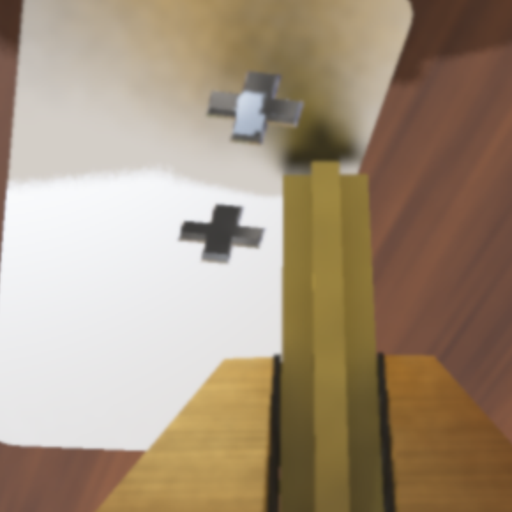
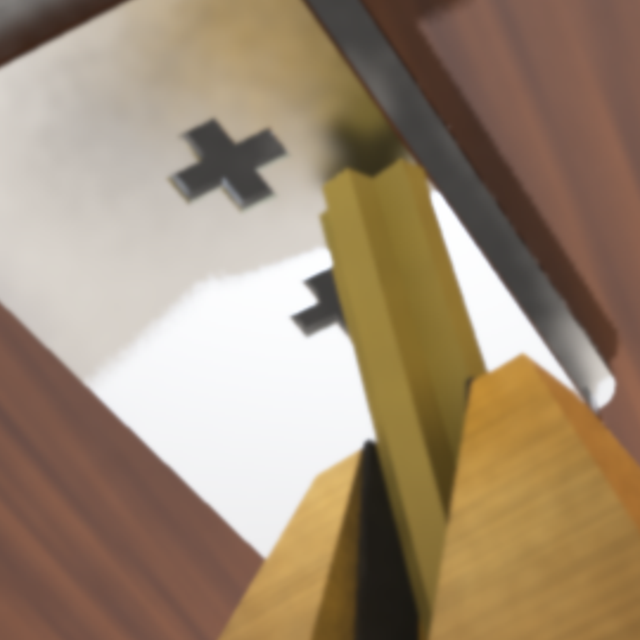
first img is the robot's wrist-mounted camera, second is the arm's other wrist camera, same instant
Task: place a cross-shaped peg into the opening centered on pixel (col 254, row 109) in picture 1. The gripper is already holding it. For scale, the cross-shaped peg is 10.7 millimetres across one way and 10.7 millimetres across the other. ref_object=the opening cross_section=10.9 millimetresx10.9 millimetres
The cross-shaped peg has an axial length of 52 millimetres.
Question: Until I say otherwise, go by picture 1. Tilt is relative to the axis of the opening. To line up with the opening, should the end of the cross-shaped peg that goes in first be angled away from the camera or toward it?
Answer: away
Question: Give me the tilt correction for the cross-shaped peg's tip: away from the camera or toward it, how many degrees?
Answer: Away from the camera, 20.3°
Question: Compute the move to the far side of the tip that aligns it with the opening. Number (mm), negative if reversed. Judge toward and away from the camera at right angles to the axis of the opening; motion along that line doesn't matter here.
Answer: -11.1
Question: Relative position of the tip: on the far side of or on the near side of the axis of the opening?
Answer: Far side
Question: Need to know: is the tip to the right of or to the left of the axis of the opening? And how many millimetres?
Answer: Right, 7.8 mm
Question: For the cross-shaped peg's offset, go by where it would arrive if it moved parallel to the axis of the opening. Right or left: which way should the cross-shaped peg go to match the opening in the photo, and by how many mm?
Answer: Left, 7.8 mm
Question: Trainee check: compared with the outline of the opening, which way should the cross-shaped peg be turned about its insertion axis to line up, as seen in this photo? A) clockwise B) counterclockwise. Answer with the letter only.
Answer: A
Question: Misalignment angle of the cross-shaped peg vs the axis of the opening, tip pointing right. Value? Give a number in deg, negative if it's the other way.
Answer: 5.9
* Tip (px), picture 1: (325, 179)
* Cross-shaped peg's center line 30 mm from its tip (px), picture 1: (330, 431)
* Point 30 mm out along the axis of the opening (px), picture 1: (268, 310)
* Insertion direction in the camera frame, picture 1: [-0.10, -0.56, 0.82]
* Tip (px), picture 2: (370, 190)
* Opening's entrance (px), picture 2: (228, 166)
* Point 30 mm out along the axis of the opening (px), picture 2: (217, 424)
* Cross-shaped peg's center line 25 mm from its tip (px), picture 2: (442, 443)
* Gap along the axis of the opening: 2.1 mm
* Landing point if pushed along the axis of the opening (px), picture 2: (368, 176)
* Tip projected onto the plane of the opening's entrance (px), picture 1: (323, 168)
